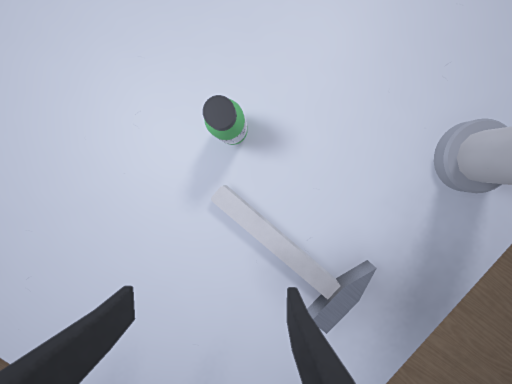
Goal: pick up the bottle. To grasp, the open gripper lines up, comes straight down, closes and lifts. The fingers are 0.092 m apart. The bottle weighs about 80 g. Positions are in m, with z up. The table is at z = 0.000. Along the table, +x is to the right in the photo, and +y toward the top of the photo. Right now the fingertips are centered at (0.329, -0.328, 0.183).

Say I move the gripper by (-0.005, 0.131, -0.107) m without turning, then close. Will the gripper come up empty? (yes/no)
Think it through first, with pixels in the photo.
Open fingertips: (176, 115) and (271, 115)
Their height above the table: 0.076 m
Way in: clear.
The fingers overlap it by 0.031 m from their tips.
Width at the pads: 0.037 m
Once gripped, the pads press on it about 25° from head-on.
Weight: about 80 g
Center of mass: (227, 123), 0.003 m horizontally from the middle of where it's gripped
The pads can hold that.
Answer: no
